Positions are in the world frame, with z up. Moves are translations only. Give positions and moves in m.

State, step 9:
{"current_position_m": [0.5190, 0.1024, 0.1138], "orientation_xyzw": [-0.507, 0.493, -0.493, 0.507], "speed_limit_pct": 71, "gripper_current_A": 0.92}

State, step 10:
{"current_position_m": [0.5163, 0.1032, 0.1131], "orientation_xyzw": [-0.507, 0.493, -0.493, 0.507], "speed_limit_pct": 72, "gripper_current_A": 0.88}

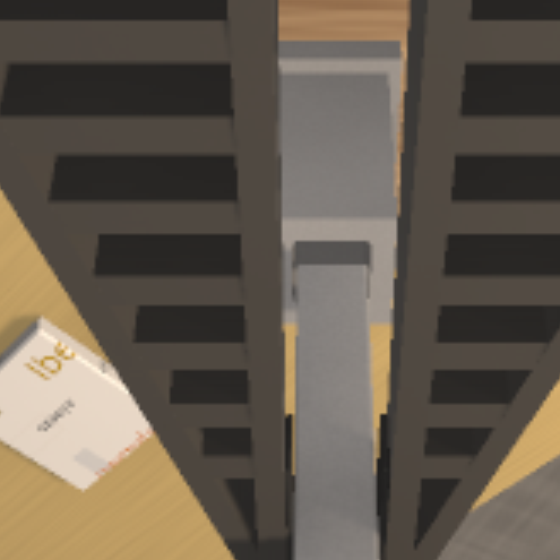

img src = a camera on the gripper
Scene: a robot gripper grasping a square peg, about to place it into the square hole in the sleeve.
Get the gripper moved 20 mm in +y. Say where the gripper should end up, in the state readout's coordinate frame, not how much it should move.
[0.5163, 0.1232, 0.1131]
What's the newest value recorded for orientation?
[-0.507, 0.493, -0.493, 0.507]
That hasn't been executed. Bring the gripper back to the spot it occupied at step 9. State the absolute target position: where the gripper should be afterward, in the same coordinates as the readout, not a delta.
[0.5190, 0.1024, 0.1138]
